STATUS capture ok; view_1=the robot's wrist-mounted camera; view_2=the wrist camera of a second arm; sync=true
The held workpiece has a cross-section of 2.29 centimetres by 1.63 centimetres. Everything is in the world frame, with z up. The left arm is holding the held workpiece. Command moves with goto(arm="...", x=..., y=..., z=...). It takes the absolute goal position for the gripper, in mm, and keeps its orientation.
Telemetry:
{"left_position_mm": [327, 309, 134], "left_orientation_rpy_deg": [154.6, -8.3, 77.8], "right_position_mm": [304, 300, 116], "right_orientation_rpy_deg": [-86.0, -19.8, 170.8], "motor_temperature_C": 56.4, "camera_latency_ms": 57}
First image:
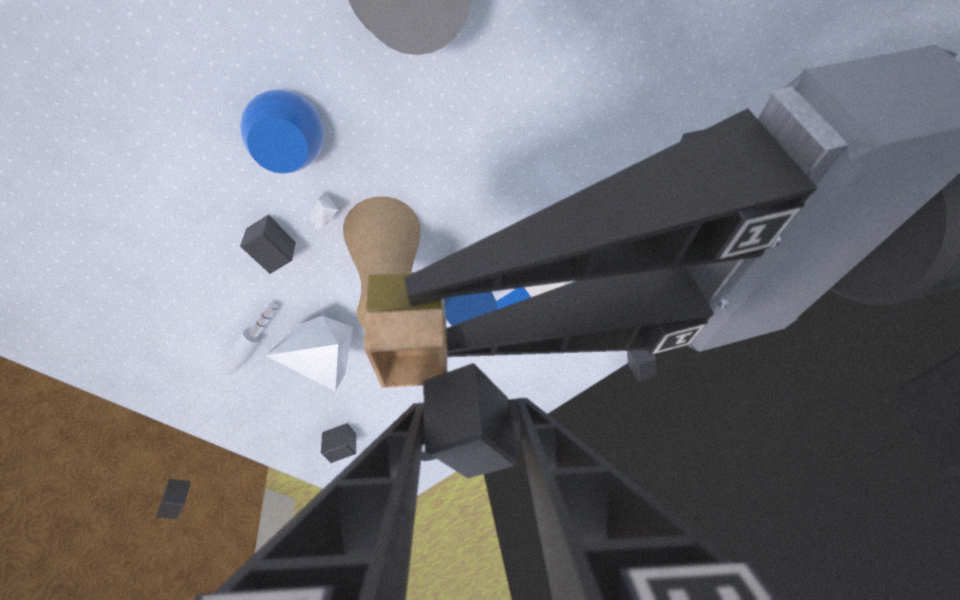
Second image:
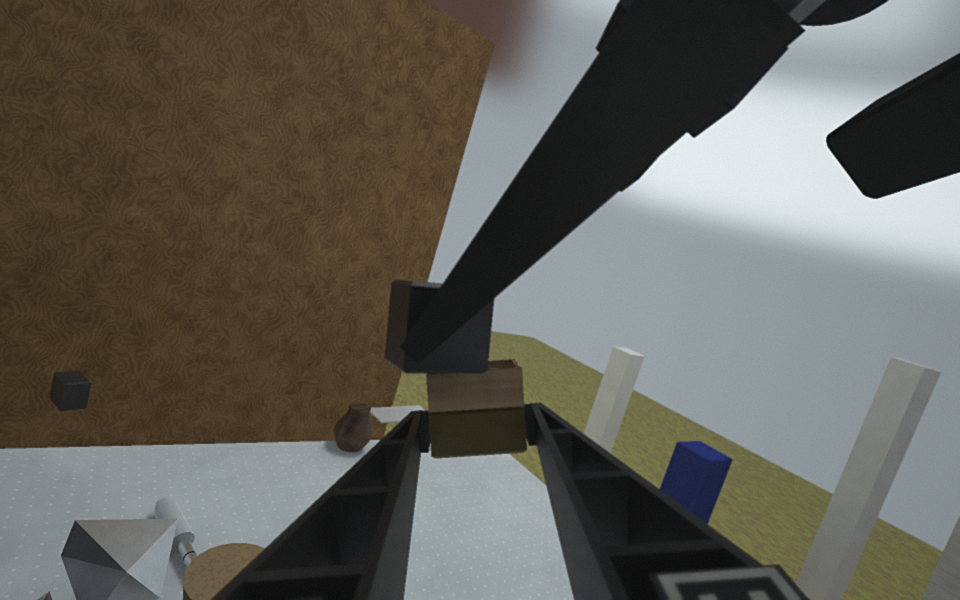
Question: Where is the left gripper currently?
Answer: [327, 309, 134]
